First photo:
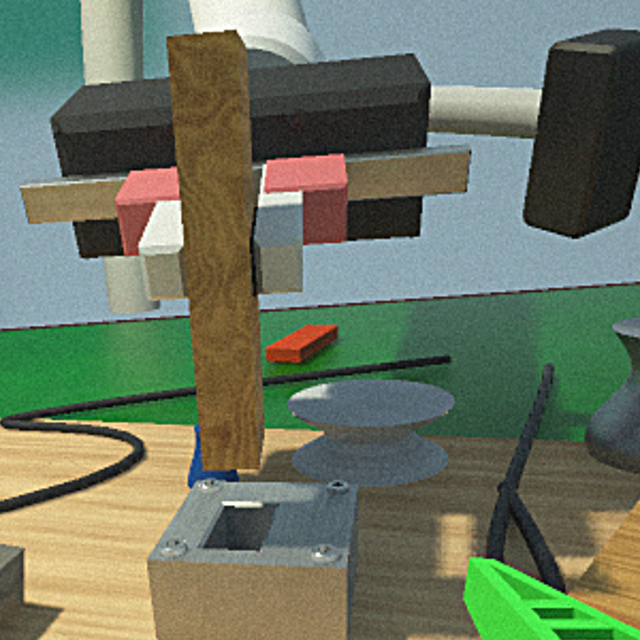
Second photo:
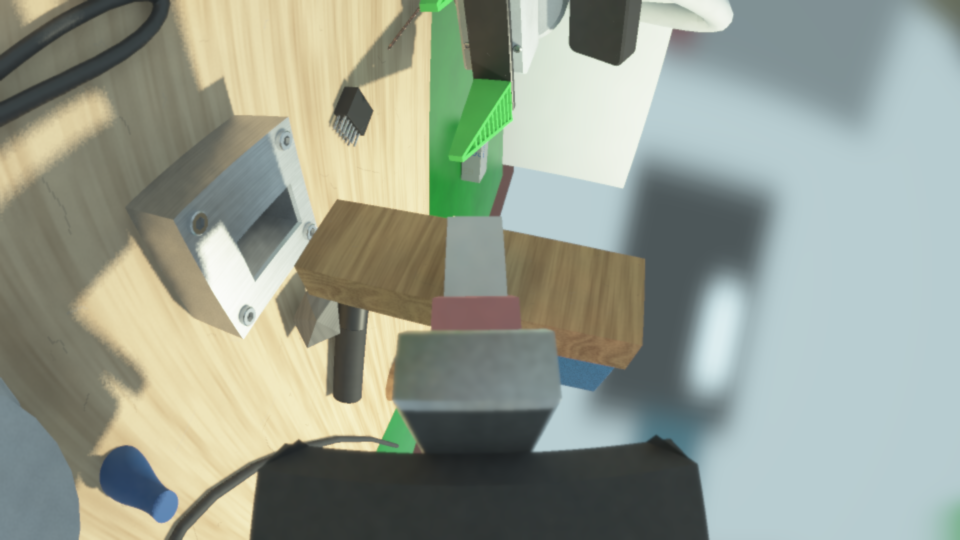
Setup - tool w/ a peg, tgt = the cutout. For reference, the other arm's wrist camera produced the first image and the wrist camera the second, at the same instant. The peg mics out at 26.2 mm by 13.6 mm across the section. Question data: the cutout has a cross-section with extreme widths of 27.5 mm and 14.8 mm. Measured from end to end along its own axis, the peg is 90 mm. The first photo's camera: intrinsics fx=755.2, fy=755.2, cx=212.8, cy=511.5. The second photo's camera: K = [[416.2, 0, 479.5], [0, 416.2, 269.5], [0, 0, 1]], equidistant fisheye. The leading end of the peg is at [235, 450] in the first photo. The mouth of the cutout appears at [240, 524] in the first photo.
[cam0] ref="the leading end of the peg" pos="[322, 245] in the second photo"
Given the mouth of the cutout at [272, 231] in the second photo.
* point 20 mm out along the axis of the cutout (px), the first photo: [235, 453]
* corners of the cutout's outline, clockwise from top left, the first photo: [224, 502], [275, 503], [259, 549], [201, 546]
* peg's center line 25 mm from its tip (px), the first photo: [229, 353]
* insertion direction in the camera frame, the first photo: [0.07, 0.91, 0.41]
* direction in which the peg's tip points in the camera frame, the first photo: [0.07, 0.91, 0.41]
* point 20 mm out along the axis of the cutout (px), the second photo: [323, 243]
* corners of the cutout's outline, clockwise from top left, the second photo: [289, 187], [300, 222], [255, 278], [239, 243]
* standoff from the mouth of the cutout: 20 mm
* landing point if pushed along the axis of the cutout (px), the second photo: [270, 234]
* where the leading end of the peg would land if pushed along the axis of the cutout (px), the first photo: [240, 522]
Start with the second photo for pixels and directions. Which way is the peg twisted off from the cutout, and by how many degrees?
Counterclockwise, 6.3°
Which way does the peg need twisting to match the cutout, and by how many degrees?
Clockwise, 6.3°
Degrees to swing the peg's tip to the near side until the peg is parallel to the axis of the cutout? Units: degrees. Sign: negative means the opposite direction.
-0.1
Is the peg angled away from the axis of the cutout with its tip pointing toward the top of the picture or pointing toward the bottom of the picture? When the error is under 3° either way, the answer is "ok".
ok
